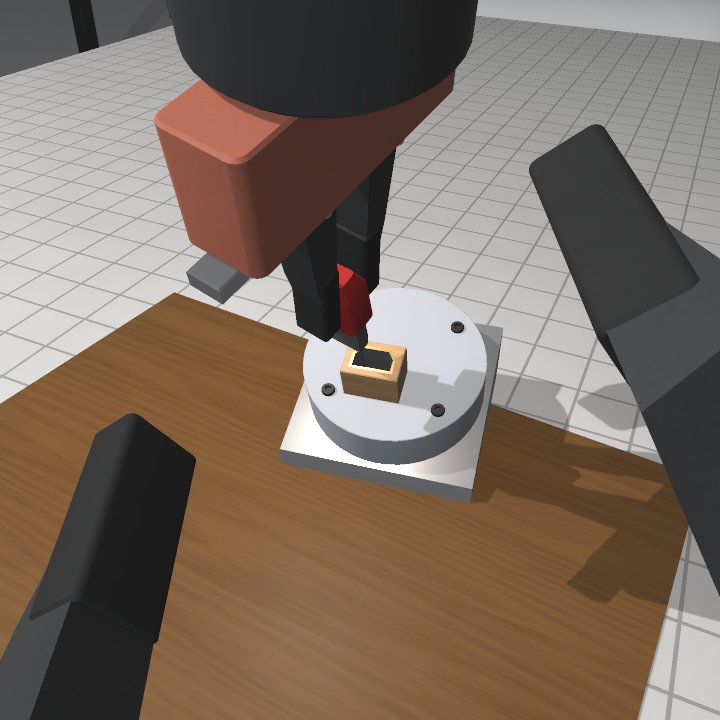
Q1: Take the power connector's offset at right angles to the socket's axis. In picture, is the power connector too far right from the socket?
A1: No

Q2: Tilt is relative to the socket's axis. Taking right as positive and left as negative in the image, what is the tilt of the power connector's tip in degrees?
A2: 3°

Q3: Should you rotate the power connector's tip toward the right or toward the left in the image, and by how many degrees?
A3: Toward the left, 3°

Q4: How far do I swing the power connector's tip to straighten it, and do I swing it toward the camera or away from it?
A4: 2°, toward the camera

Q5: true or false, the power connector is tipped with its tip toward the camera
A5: false

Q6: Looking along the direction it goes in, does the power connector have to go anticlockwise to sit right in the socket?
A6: Yes

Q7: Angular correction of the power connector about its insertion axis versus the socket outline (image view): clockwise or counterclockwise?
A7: counterclockwise

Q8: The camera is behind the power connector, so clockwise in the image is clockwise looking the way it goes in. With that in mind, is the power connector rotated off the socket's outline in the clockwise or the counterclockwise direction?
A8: It's rotated off in the clockwise direction.
